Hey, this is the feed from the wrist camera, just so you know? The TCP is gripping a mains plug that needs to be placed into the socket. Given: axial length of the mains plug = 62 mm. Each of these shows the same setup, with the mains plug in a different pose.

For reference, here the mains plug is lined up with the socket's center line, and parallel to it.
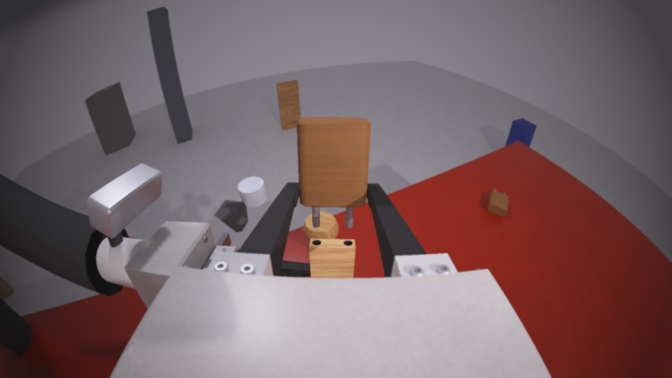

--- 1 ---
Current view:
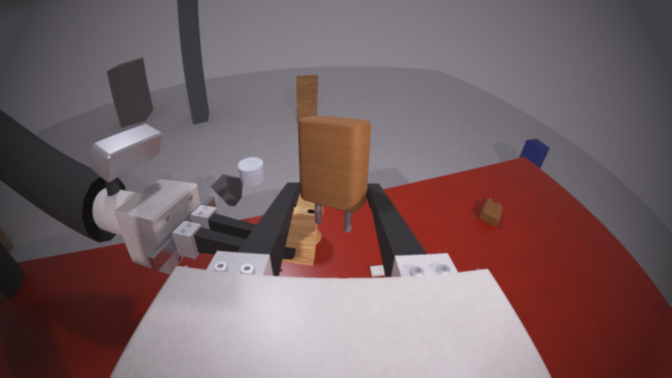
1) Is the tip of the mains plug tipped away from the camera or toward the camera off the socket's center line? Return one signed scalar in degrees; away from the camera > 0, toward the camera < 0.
-1

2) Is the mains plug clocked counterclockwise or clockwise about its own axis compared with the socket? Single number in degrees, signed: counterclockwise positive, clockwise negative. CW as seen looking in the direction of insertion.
-23

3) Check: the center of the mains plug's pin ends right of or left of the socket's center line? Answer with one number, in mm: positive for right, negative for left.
22.5

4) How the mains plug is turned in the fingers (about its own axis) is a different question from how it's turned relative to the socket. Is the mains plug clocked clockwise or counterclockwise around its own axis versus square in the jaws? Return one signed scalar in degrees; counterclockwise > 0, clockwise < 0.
-28

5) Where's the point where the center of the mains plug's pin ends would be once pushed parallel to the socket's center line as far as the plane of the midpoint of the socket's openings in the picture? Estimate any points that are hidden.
[332, 228]

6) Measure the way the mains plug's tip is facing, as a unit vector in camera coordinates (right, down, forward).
[-0.02, 0.91, 0.41]

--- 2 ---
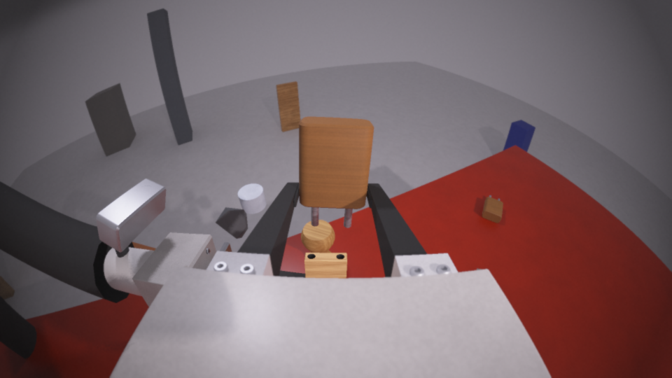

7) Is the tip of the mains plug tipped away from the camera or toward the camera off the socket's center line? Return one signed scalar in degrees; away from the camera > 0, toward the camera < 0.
3

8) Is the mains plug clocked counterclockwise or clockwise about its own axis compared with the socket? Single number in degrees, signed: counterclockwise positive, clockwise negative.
0

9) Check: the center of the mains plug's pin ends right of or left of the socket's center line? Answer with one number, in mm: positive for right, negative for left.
3.2

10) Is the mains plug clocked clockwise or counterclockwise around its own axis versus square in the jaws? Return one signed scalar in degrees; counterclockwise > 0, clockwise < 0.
0

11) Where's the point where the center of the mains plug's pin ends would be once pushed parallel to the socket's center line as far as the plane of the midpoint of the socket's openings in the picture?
[330, 260]

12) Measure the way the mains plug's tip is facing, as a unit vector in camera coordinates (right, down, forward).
[-0.05, 0.88, 0.47]

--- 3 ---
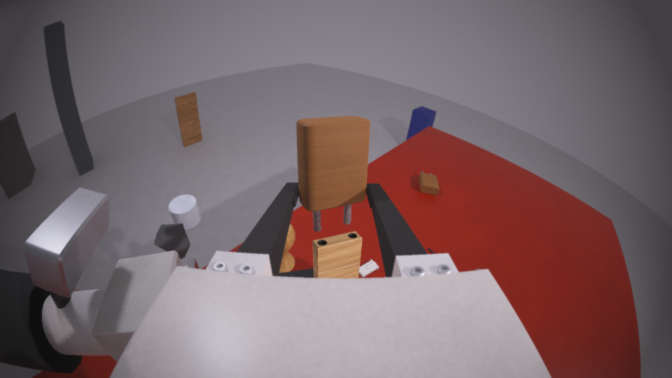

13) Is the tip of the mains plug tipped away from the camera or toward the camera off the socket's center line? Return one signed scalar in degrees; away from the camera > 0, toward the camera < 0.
2

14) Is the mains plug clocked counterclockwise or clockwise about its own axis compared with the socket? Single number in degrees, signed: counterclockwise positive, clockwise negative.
1

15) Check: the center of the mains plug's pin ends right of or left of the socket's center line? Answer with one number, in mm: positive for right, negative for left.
-3.2

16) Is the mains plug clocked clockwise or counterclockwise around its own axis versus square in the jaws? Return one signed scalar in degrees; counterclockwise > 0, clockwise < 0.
25

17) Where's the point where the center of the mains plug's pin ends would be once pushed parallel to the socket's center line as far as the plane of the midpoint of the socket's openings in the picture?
[332, 233]

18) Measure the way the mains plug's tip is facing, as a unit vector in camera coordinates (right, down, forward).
[-0.02, 0.91, 0.41]

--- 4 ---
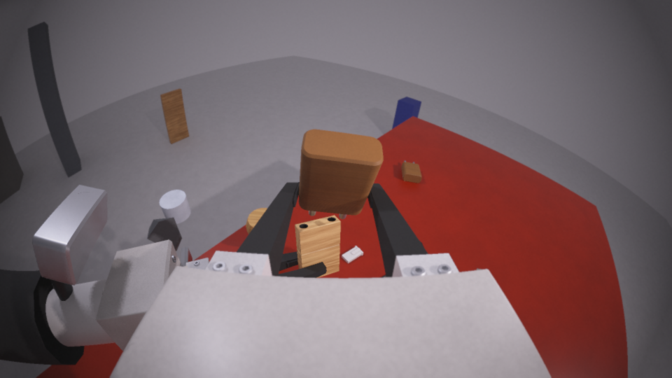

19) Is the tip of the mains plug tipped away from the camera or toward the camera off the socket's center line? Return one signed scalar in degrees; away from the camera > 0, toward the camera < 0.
30

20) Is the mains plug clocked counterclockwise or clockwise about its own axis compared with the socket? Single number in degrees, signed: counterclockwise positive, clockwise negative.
-27

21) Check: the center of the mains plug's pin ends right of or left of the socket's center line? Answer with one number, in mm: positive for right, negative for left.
5.8

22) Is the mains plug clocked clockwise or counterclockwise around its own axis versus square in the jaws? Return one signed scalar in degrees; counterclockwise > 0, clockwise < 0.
-2

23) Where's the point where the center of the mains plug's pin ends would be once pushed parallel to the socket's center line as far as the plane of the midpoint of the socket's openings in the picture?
[327, 220]

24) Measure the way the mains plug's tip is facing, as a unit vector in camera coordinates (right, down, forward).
[-0.14, 0.57, 0.81]

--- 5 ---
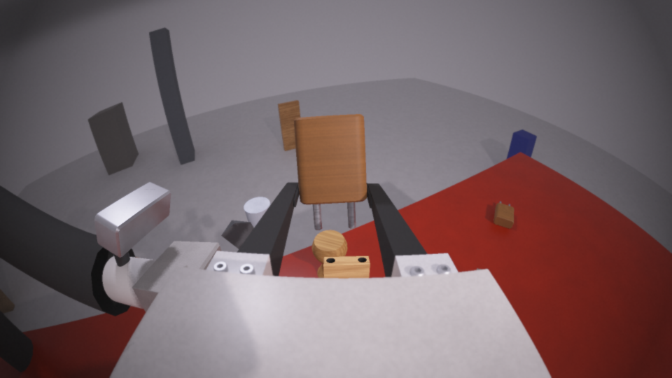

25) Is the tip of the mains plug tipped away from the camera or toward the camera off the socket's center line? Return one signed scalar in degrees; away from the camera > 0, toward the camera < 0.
-7

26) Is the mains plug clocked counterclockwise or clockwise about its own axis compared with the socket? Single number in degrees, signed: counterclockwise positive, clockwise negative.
0

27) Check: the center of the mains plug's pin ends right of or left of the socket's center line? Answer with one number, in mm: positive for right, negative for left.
-6.6

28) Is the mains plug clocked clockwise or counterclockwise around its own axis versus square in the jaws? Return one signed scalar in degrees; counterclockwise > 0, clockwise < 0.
0

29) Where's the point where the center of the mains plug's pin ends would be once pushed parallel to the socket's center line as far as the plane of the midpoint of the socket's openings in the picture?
[335, 259]

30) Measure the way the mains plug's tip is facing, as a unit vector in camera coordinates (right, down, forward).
[0.05, 0.97, 0.23]

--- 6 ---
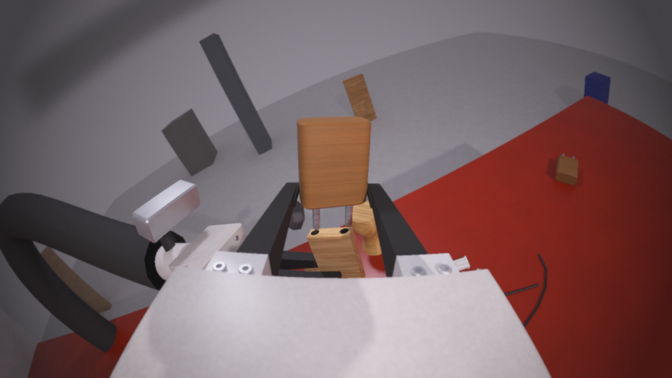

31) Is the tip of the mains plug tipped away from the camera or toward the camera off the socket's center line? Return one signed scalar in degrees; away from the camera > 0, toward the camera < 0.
3

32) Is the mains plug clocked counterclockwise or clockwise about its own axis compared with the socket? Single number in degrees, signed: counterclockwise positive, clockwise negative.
29

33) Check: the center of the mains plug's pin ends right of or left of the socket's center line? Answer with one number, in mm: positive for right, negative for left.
2.8

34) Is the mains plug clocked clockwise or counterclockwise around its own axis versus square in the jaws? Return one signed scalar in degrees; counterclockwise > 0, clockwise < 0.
14

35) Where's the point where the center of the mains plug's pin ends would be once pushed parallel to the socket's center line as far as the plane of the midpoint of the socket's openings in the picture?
[334, 232]

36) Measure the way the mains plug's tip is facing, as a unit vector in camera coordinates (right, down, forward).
[-0.02, 0.91, 0.41]

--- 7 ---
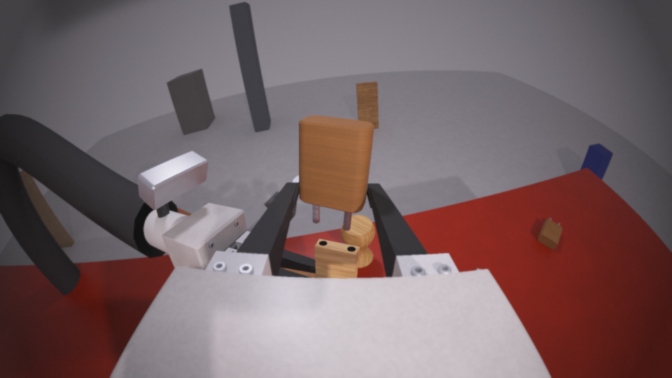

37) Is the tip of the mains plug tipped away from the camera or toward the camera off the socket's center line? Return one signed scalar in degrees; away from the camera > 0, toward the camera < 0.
4

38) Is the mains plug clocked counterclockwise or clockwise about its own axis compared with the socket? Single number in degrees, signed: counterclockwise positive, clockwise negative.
0

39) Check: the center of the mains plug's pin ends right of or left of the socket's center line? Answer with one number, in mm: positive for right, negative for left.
-3.9

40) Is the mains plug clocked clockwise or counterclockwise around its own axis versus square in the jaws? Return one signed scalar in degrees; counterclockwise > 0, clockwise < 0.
-18

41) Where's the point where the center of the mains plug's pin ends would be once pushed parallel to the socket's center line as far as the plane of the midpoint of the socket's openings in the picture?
[330, 249]

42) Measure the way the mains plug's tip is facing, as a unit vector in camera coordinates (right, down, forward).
[-0.05, 0.88, 0.47]
